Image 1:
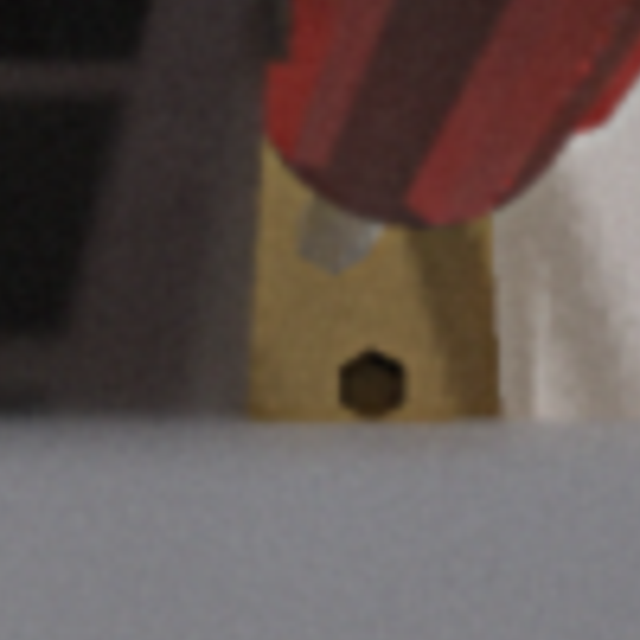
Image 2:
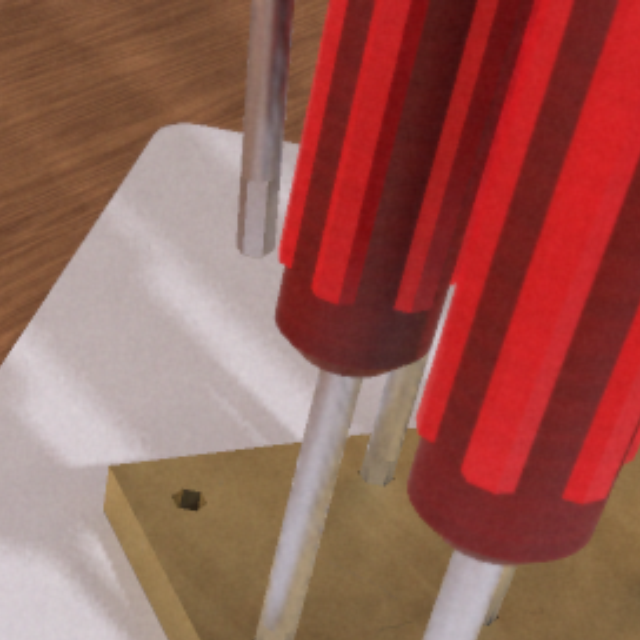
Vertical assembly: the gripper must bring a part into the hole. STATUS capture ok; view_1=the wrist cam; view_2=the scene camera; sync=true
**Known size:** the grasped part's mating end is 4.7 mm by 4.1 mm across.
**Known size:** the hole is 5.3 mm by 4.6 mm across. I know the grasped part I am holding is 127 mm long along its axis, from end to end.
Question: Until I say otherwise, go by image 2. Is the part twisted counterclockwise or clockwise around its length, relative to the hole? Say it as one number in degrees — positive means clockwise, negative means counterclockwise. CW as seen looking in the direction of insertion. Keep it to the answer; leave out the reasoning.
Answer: 2
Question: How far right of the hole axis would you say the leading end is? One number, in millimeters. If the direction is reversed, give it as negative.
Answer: 3
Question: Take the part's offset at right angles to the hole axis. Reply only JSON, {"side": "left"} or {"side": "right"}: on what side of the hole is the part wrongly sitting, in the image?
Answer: {"side": "right"}
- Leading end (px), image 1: (332, 237)
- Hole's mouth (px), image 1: (372, 384)
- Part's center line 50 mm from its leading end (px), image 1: (411, 65)
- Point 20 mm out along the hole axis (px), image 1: (372, 323)
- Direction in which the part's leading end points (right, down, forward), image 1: [-0.08, 0.38, 0.92]
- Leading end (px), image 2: (255, 250)
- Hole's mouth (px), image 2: (189, 499)
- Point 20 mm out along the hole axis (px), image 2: (210, 382)
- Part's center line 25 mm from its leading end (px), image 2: (269, 45)
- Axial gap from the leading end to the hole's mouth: 40 mm
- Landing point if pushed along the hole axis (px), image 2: (207, 502)
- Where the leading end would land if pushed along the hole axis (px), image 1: (339, 369)
